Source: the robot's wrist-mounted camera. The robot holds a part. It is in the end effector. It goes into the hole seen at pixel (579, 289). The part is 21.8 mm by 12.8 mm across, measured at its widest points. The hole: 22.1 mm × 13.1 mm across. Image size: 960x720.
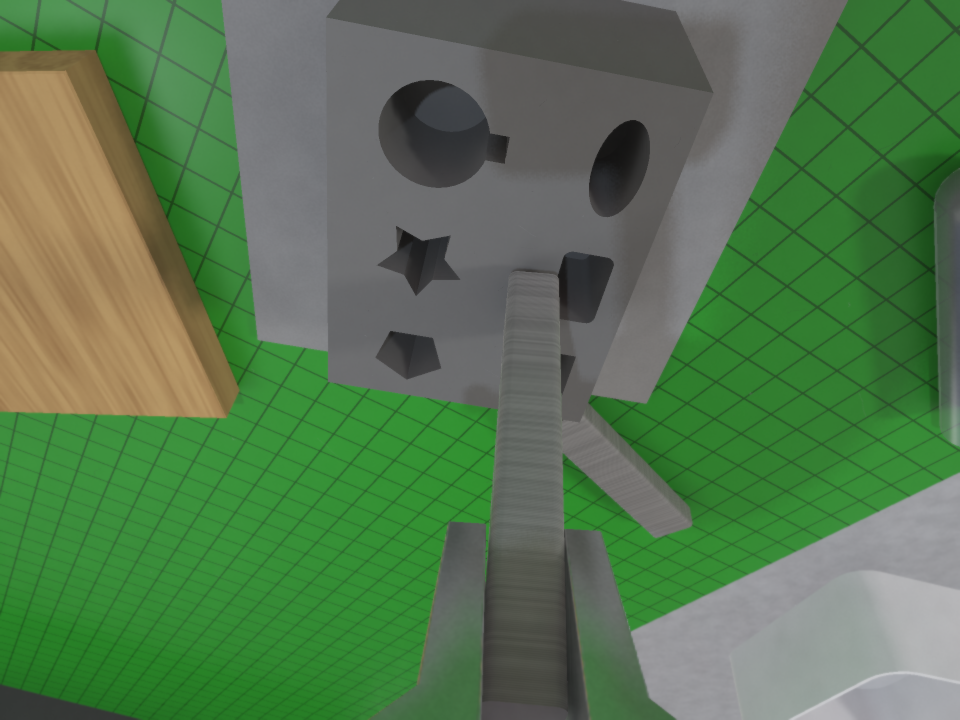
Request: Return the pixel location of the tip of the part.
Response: (530,306)
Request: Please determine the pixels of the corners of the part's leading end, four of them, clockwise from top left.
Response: (509,270), (560,274), (549,338), (503,334)
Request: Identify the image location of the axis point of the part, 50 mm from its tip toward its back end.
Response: (525,458)
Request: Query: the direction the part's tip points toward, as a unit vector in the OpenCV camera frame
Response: [0.07, -0.69, 0.72]
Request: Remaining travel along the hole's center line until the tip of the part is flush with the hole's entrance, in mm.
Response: 3.7 mm
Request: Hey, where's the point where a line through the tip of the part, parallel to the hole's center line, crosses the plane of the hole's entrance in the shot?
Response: (530,297)
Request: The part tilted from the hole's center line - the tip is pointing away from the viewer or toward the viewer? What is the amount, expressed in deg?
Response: 0 degrees
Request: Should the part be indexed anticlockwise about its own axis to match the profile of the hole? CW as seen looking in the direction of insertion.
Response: no
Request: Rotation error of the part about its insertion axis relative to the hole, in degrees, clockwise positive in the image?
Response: -6
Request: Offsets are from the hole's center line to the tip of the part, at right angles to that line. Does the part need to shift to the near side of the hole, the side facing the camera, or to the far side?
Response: near
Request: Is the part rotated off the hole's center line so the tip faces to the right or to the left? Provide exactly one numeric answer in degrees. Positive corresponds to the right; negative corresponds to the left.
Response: 0
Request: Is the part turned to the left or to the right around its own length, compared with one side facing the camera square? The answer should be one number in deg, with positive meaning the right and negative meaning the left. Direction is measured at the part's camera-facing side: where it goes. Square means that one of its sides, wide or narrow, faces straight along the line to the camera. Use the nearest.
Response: +4
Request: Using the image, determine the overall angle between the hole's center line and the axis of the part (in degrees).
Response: 0 degrees
